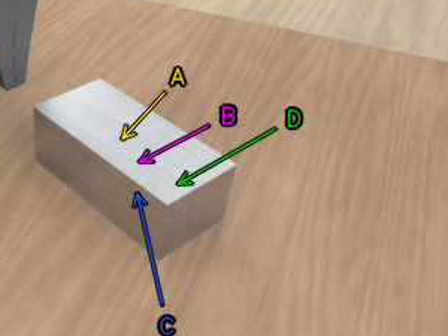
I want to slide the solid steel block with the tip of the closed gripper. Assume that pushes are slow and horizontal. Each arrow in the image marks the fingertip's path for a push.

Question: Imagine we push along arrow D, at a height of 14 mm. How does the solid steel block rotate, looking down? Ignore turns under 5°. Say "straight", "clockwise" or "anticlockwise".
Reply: clockwise
